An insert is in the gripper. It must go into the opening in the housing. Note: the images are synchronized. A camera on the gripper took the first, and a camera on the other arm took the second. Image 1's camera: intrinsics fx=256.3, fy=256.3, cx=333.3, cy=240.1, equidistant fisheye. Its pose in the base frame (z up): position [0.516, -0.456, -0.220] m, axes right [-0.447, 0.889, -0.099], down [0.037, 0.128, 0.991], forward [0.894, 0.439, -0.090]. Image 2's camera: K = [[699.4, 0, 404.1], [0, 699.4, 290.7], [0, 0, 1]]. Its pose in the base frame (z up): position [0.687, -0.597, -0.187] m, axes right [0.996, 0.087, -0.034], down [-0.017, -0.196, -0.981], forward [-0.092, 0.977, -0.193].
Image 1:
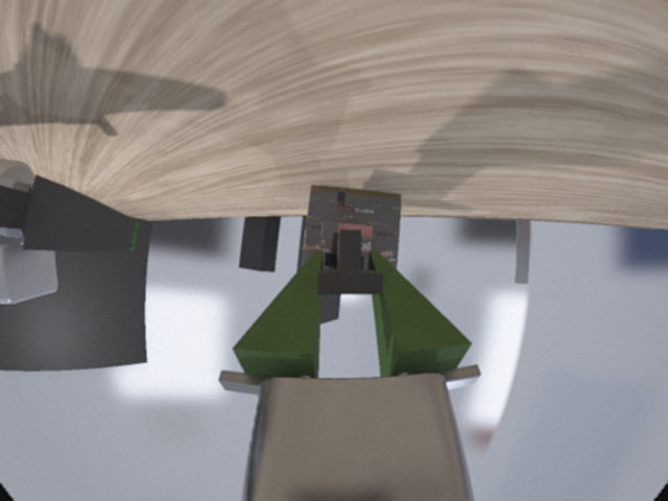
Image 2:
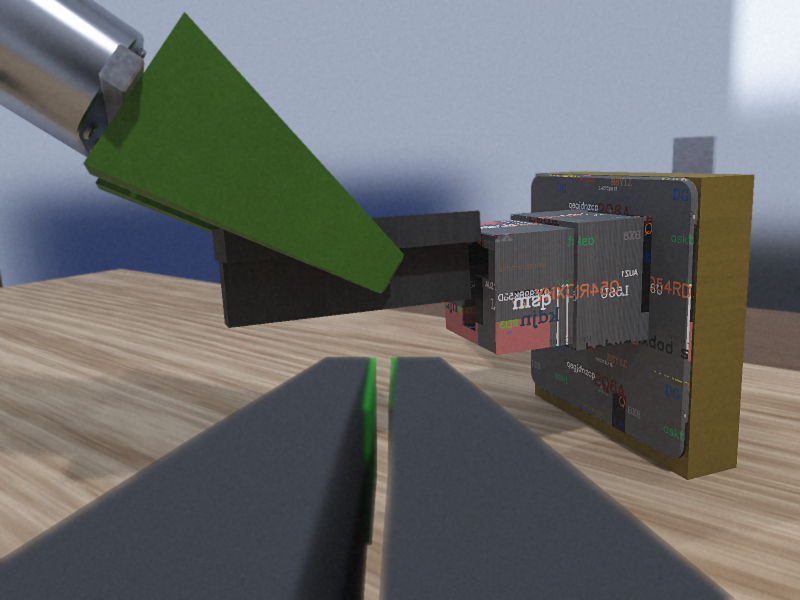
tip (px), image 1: [343, 262]
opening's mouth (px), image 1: [345, 248]
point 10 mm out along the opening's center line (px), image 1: [346, 247]
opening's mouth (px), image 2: [468, 286]
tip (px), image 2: [462, 255]
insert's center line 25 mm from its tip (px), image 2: [392, 261]
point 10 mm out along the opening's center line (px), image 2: [441, 289]
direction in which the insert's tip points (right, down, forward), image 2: [0.93, -0.10, 0.36]
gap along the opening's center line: 2 mm
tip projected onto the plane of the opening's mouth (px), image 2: [468, 254]
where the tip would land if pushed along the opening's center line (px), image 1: [343, 262]

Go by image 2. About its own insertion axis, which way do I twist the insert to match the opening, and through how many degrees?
Clockwise, through 6 degrees.

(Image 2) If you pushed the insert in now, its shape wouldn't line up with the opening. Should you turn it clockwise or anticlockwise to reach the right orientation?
Turn it clockwise.

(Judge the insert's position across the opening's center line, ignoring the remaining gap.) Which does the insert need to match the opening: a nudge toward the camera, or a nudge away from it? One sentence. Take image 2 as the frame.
It needs a nudge away from the camera.
